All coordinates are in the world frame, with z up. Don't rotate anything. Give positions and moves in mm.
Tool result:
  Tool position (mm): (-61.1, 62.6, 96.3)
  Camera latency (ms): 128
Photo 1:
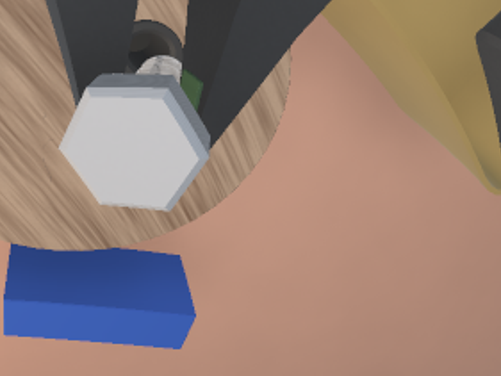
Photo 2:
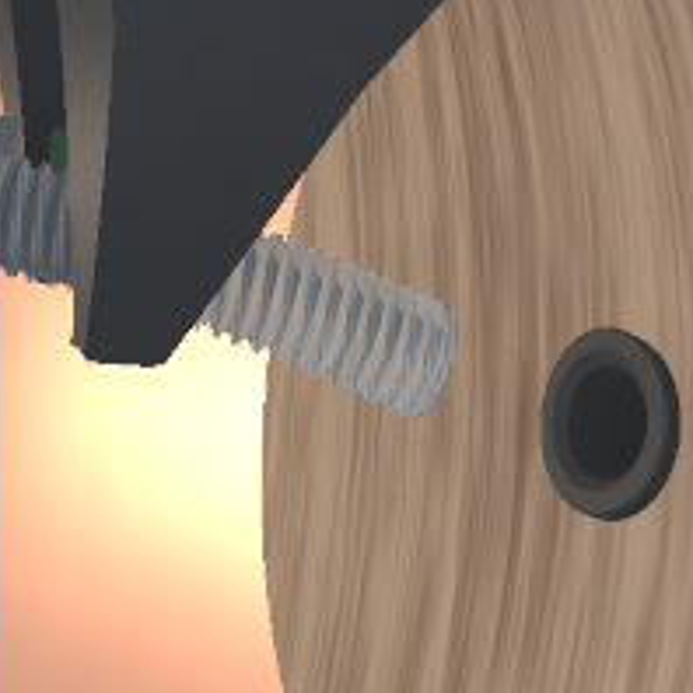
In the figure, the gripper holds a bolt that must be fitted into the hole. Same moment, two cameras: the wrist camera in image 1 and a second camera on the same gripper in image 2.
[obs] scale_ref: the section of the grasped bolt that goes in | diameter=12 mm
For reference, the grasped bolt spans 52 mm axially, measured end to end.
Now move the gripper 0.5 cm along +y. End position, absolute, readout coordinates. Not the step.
(-61.1, 67.6, 96.3)
